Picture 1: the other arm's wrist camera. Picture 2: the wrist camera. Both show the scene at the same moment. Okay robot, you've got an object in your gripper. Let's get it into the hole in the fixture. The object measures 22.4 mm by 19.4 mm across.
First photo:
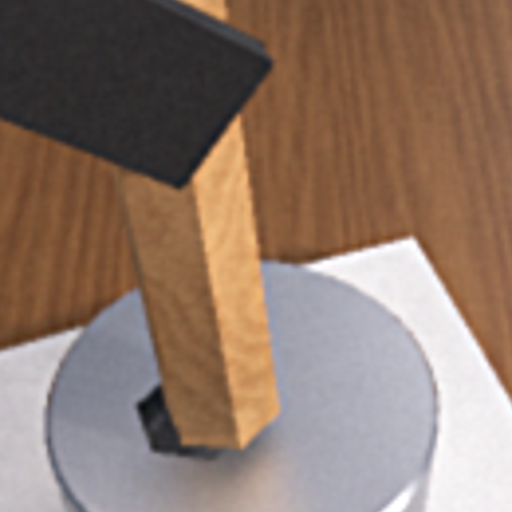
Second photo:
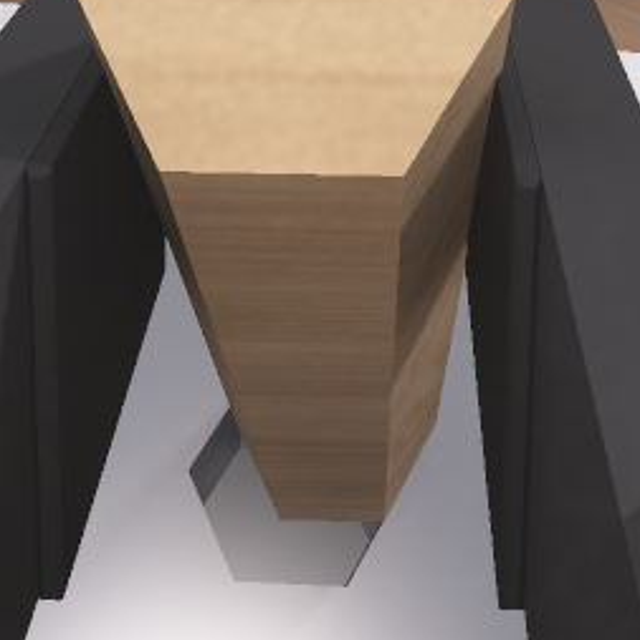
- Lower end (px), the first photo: (222, 408)
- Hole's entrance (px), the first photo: (194, 413)
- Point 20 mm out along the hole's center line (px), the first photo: (186, 347)
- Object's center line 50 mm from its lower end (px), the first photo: (183, 201)
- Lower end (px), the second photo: (335, 423)
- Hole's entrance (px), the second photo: (297, 475)
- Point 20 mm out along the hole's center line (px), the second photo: (310, 431)
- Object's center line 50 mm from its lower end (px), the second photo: (323, 294)
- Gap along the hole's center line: 4.0 mm
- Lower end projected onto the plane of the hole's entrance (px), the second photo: (332, 432)
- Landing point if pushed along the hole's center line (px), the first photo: (223, 420)
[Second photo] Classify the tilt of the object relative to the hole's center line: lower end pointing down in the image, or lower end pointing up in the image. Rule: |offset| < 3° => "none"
none
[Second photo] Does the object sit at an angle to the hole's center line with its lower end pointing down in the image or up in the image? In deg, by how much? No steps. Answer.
Up, 2.2°
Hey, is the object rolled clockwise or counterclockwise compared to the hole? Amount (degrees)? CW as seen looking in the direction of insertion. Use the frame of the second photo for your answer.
Counterclockwise, 0.5°
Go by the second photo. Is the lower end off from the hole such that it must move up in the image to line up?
No
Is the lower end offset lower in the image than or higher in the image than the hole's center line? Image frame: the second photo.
Higher
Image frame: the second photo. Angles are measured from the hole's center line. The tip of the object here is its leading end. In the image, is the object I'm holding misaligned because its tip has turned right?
Yes
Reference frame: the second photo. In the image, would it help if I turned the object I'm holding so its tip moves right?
No
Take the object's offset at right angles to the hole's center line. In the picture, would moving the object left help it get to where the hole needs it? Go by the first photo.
Yes
